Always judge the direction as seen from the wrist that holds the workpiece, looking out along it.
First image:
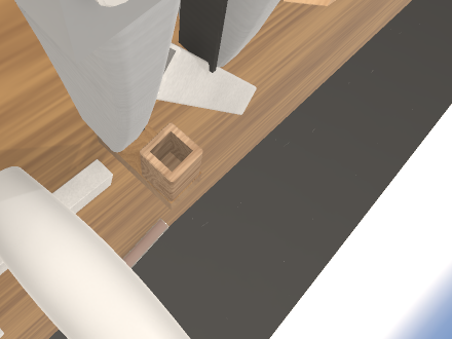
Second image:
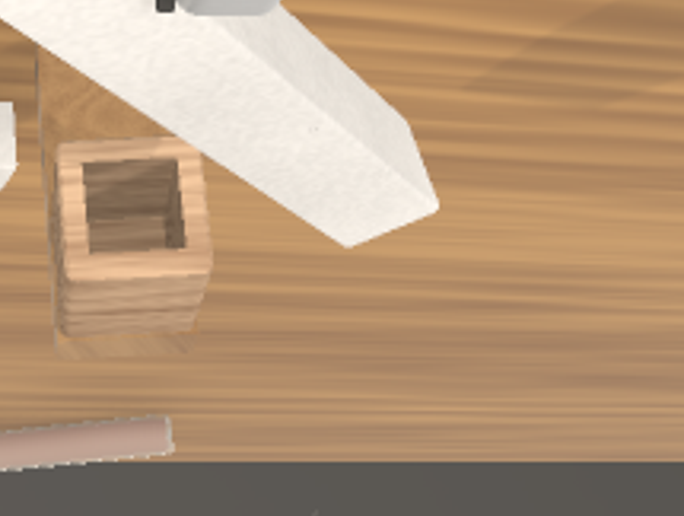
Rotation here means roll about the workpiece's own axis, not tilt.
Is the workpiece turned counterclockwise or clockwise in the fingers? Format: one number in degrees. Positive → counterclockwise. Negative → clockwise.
+15.4
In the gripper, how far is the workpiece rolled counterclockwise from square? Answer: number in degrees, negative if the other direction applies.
+15.4
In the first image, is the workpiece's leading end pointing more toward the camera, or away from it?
away
